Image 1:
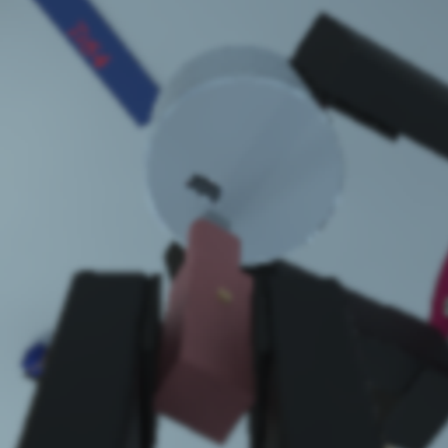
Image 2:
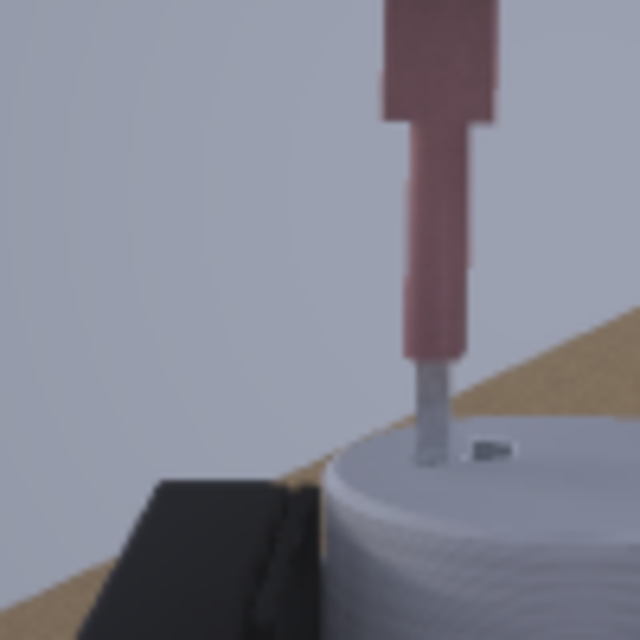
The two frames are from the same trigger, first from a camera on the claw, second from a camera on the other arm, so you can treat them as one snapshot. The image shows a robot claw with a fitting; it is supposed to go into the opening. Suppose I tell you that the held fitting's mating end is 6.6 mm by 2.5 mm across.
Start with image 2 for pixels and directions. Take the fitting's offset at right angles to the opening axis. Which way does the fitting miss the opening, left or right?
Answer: left

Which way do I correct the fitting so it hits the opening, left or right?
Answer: right

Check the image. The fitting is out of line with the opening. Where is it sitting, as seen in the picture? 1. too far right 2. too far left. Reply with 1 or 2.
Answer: 2

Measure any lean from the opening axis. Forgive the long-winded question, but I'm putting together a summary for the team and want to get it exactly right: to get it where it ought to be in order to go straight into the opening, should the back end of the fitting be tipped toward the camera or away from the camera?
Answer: Toward

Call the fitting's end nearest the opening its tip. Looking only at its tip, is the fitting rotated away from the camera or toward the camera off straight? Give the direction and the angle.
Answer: Toward the camera, 3°

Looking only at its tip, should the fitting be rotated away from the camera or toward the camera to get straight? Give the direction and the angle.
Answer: Away from the camera, 3°

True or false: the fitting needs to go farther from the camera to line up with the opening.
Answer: True

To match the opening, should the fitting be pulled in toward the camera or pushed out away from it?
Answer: Pushed out
